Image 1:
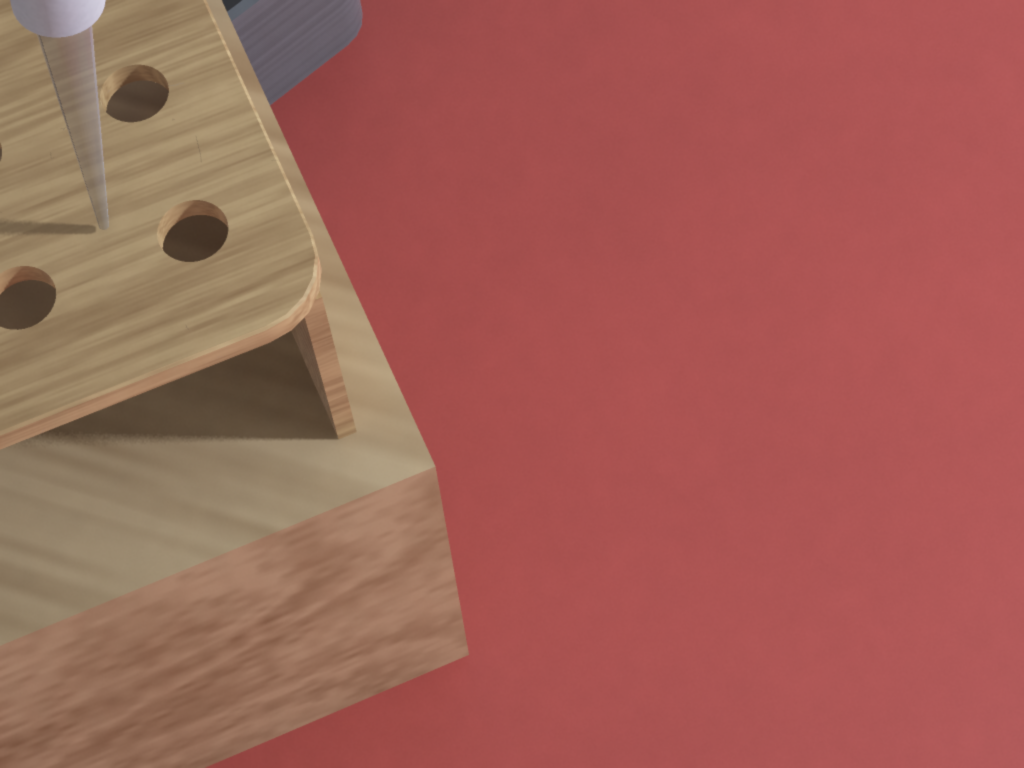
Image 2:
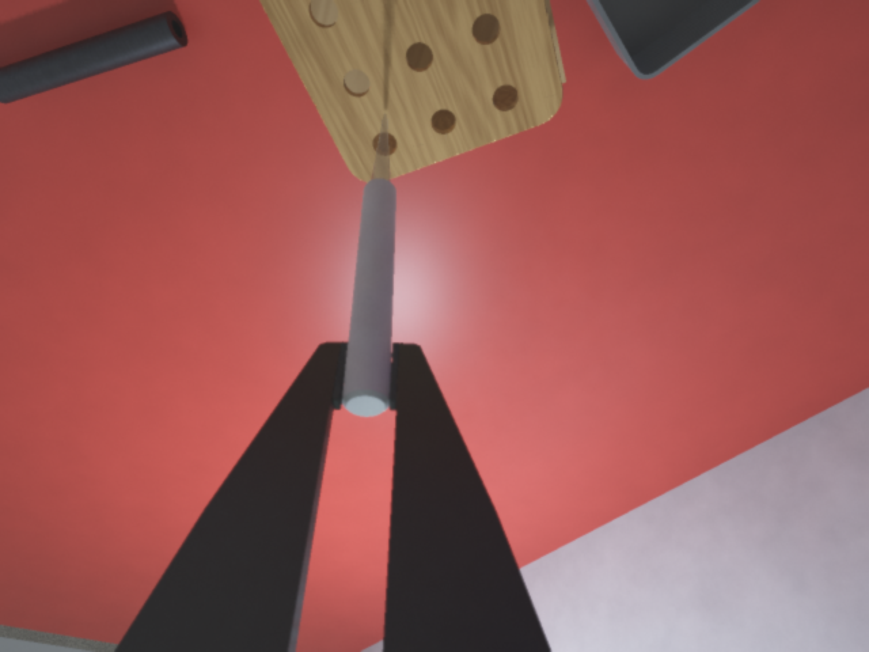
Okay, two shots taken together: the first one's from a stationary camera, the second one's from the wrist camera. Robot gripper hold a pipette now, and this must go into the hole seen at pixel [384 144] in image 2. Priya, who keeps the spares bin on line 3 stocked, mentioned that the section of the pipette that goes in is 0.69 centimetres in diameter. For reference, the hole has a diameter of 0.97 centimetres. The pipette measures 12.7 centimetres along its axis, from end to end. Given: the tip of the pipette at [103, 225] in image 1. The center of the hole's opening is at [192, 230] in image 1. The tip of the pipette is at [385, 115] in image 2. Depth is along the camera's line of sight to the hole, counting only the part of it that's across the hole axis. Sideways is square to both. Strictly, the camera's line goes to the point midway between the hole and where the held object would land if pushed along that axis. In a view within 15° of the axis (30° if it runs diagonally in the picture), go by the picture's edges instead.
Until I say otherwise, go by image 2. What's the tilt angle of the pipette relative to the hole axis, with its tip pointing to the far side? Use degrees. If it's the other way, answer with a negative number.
-6
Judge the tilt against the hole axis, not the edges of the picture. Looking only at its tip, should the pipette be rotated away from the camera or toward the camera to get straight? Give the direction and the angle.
Away from the camera, 6°
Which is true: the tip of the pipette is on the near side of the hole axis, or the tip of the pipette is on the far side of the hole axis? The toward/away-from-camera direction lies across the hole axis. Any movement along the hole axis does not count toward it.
Near side
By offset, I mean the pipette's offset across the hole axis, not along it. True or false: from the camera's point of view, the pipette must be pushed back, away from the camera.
True
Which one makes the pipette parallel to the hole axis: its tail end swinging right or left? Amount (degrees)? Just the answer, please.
Left, 2°
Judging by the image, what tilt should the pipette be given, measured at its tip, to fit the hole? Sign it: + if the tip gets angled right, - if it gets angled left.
2°
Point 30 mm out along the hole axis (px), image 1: [148, 105]
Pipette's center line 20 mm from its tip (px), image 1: [87, 141]
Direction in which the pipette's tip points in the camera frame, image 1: [-0.07, 0.46, 0.89]
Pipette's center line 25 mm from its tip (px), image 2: [382, 151]
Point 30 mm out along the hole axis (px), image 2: [379, 181]
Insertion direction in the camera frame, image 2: [-0.01, -0.68, 0.73]
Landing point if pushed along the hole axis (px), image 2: [385, 114]
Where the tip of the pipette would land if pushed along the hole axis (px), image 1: [105, 229]
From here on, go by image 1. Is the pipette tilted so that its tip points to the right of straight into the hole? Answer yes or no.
no
